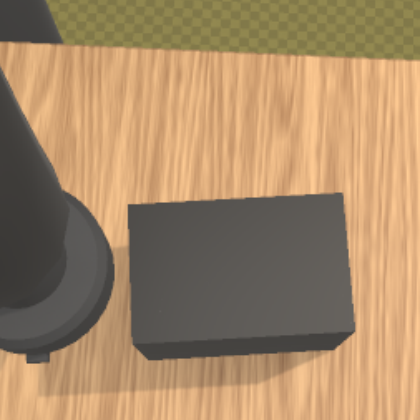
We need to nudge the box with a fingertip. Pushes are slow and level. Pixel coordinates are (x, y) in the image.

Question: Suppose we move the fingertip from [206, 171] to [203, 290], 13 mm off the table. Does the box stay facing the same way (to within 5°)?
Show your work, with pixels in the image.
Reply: In the image, it goes mostly down.
The center of mass is at [238, 282]. Projected to the push's height, it's at [238, 292].
The push's line passes left of the center of mass.
Pushing down, left of the center of mass, turns it counterclockwise.
Answer: No
